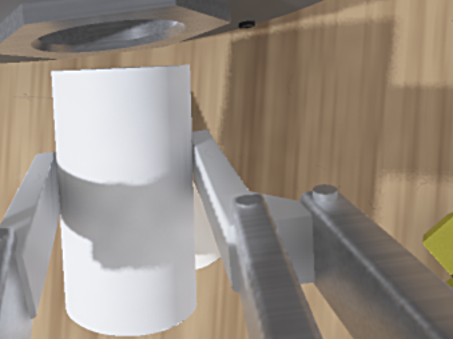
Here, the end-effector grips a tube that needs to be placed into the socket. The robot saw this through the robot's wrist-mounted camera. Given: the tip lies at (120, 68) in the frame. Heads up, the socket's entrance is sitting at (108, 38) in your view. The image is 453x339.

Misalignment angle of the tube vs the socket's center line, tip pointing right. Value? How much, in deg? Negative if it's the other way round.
4
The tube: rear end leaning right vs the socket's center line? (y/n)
No
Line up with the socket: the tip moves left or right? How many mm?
Left, 2.5 mm
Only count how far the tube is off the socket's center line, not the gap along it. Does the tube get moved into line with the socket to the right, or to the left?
left
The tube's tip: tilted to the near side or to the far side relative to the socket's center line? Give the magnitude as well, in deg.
Near side, 7°
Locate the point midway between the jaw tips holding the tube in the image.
(125, 165)
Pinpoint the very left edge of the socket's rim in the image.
(38, 46)
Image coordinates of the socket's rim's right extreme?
(177, 29)
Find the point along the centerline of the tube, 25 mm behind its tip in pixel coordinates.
(124, 154)
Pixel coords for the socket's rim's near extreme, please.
(106, 23)
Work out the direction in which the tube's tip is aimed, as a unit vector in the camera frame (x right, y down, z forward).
[-0.05, -0.99, -0.13]
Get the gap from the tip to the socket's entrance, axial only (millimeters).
8.7 mm
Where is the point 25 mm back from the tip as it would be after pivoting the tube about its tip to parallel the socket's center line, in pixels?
(131, 155)
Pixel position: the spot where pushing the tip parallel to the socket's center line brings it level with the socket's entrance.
(117, 37)
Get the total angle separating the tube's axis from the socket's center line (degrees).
8°
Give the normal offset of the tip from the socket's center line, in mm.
2.7 mm
